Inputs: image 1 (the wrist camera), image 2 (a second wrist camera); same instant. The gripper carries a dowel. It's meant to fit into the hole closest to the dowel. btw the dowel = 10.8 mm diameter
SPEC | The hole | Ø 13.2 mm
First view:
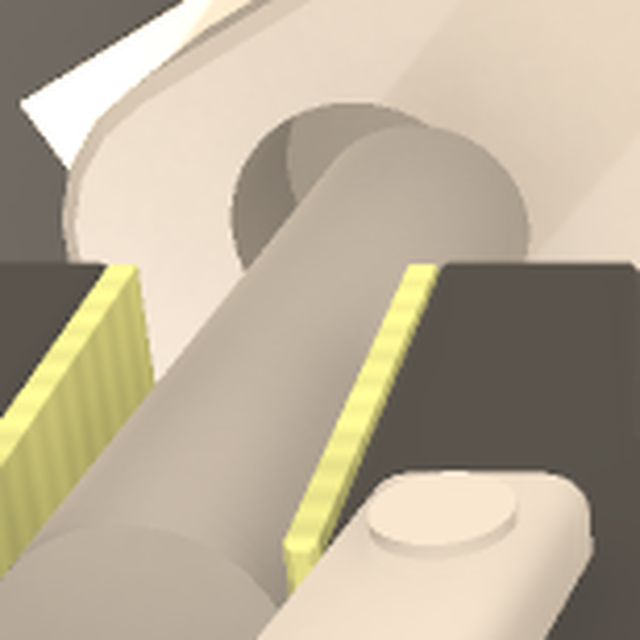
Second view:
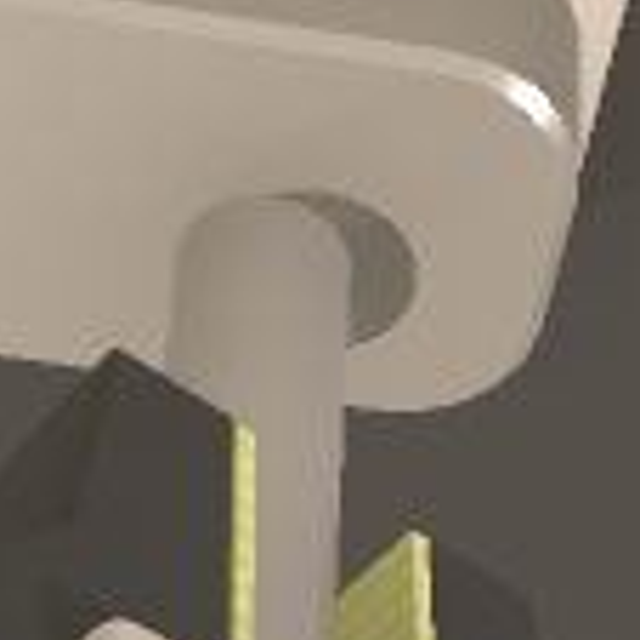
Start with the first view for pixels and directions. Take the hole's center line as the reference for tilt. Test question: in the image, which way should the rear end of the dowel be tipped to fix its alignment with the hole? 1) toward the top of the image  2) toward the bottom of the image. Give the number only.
1
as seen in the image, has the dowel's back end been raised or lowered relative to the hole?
it's been lowered.
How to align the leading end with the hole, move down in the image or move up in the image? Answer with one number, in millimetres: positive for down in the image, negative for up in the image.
+0.5
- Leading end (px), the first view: (421, 227)
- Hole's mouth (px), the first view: (361, 227)
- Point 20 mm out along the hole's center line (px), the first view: (259, 362)
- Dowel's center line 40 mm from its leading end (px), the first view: (191, 587)
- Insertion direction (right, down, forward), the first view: [0.00, -0.32, 0.95]
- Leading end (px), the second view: (262, 266)
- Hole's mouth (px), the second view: (311, 273)
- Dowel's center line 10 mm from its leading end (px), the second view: (253, 380)
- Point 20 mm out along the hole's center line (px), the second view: (289, 512)
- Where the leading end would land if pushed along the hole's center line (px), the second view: (264, 249)
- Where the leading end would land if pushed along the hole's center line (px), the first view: (427, 219)
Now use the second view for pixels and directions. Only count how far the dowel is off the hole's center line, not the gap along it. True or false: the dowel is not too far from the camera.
True
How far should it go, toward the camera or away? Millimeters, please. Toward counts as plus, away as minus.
-1.5 mm
